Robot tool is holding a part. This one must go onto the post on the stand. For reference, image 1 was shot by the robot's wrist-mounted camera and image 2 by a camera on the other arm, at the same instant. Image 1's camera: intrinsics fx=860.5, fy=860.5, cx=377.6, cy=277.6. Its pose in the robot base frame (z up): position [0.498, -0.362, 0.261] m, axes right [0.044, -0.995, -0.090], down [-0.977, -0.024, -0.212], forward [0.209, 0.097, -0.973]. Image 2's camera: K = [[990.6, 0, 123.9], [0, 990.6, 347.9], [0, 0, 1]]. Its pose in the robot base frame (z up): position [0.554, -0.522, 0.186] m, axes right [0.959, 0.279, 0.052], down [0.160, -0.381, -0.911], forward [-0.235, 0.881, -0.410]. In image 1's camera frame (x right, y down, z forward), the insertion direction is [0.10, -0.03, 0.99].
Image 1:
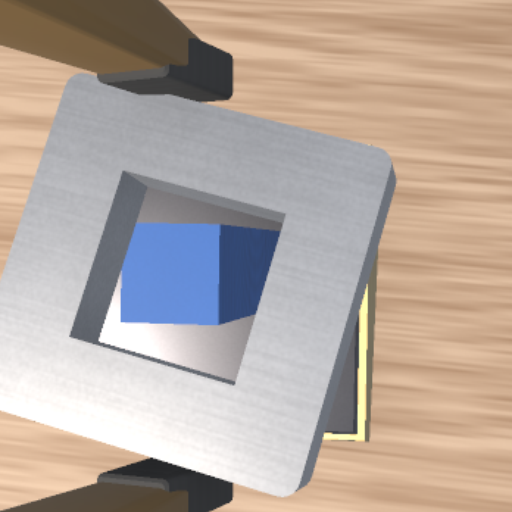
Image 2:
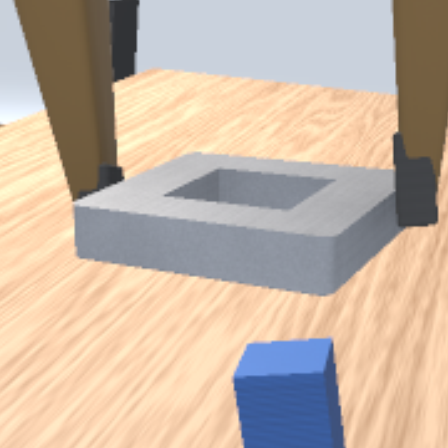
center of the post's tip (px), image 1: [169, 273]
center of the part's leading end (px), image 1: [198, 284]
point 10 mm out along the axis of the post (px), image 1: [152, 274]
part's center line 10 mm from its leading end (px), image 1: [179, 276]
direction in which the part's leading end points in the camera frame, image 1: [0.09, 0.13, 0.99]
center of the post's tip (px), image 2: [283, 356]
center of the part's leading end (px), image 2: [249, 238]
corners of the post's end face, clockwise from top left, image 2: [247, 343], [332, 337], [323, 372], [232, 377]
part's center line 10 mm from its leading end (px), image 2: [250, 193]
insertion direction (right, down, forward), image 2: [0.18, 0.92, 0.34]
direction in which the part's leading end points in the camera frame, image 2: [0.03, 0.92, 0.39]
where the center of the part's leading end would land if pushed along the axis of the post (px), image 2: [270, 386]
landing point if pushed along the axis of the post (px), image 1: [249, 278]
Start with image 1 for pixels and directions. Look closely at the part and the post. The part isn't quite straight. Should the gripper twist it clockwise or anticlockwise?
anticlockwise
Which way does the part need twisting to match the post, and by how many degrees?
Counterclockwise, 14°
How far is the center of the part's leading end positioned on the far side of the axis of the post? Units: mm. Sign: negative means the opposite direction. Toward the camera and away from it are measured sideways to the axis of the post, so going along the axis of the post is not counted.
-17
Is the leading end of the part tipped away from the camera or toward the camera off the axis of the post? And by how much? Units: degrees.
away, 1 degree
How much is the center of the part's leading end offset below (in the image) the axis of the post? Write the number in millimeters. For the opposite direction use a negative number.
3
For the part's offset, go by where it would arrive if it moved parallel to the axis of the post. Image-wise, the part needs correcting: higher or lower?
Higher
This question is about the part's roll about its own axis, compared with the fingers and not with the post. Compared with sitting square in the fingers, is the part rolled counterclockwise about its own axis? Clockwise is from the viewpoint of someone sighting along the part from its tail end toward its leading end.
no
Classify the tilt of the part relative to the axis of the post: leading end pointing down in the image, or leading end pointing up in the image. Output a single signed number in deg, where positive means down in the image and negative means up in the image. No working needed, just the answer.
9
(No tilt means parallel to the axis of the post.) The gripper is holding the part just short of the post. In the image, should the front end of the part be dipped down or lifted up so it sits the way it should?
up
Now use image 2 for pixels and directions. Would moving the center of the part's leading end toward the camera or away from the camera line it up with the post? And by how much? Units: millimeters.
away, 17 mm
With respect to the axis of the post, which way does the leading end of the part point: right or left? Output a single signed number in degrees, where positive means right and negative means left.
-9
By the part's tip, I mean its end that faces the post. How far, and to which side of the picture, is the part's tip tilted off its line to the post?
9° to the left
